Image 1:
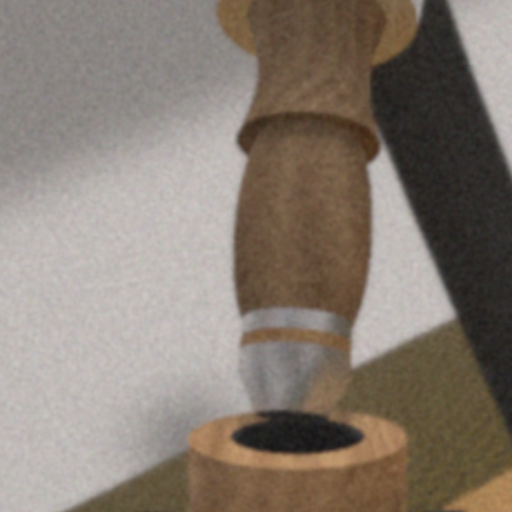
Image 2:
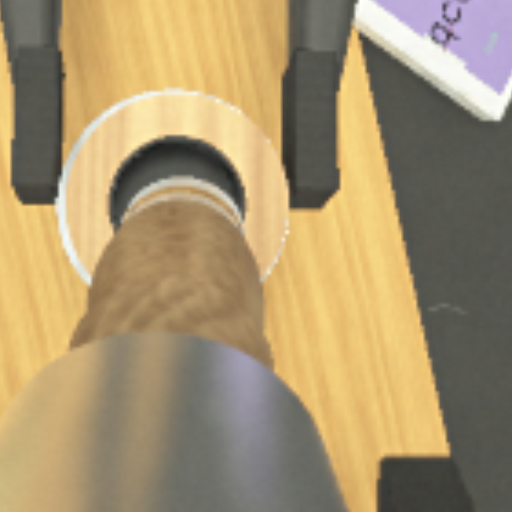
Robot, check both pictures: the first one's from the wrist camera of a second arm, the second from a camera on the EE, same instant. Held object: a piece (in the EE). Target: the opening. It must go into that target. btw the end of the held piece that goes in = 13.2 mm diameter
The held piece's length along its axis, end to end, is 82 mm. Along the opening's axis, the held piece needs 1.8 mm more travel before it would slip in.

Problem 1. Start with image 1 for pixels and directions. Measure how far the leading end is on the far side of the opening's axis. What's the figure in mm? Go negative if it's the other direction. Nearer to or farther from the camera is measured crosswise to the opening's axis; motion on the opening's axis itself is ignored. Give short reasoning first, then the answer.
Leading end at (291, 416), opening at (297, 435)
Gap along the axis ≈ 1.8 mm
Pushed straight in, it lands at (291, 431)
Its miss has a component of 3.4 px away from the camera
Scale that way ≈ 2.36 px/mm
Offset = 3.4 / 2.36 = 1.4 mm
Answer: 1.4
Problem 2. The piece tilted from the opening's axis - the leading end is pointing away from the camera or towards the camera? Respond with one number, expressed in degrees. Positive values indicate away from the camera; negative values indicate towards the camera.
-24
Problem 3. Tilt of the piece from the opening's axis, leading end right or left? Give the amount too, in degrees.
4 degrees left
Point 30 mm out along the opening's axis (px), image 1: (297, 169)
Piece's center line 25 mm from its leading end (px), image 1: (304, 213)
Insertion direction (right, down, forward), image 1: [0.00, 1.00, 0.10]
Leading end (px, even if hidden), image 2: (184, 217)
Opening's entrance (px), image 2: (177, 204)
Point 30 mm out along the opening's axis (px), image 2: (187, 200)
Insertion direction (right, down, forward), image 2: [-0.02, 0.09, 1.00]
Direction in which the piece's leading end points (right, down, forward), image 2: [0.05, -0.31, 0.95]
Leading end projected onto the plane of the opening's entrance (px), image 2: (183, 217)
